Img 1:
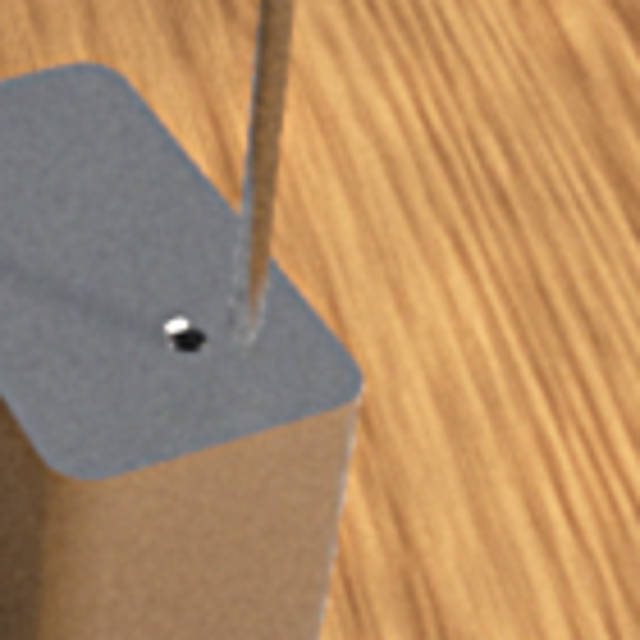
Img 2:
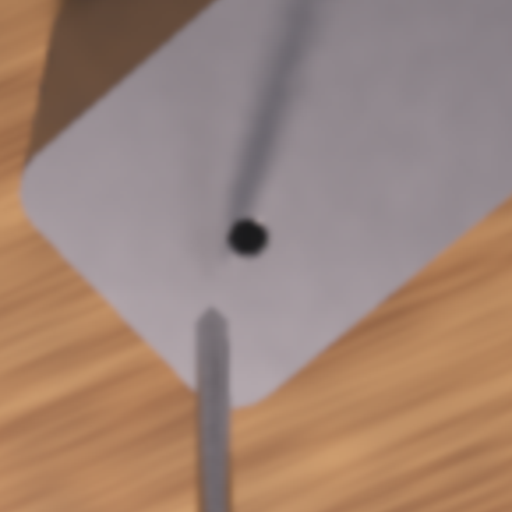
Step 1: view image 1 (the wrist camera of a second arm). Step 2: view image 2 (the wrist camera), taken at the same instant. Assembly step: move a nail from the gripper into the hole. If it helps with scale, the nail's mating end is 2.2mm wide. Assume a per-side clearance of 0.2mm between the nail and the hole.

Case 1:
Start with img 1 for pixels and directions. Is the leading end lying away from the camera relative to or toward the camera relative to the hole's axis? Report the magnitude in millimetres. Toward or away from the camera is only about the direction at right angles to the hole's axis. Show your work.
Img 1: leading end at (242, 356), hole at (186, 336)
Img 2: leading end at (211, 308), hole at (248, 238)
Let g be the gap along the axis, d the offset away from img 1's camera, and s the offset to the right in img 1
s ≈ 3.9 mm
In img 1 it looks -0.9 mm out along the axis: 0.75 g + 0.66 d - 0.01 s = -0.9
In img 2 it looks -2.8 mm across the axis (right is positive): 0.99 d + 0.11 s = -2.8
Solving: g = 1.7 mm, d = -3.3 mm
So: 3.3 mm toward
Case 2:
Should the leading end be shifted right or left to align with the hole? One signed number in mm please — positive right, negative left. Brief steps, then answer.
Leading end at (242, 356), hole at (186, 336)
Gap along the axis ≈ 1.7 mm
Pushed straight in, it lands at (240, 374)
Its miss has a component of 57.7 px right
Scale that way ≈ 14.6 px/mm
Offset = 57.7 / 14.6 = 4.0 mm
So: -4.0
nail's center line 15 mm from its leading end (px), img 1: (260, 180)
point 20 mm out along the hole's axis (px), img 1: (208, 102)
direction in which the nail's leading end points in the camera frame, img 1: [0.01, 0.78, 0.63]
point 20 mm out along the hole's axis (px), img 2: (255, 352)
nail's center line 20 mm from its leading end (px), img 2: (213, 429)
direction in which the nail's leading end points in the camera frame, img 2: [-0.01, -0.26, 0.96]
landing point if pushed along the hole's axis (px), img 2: (211, 298)
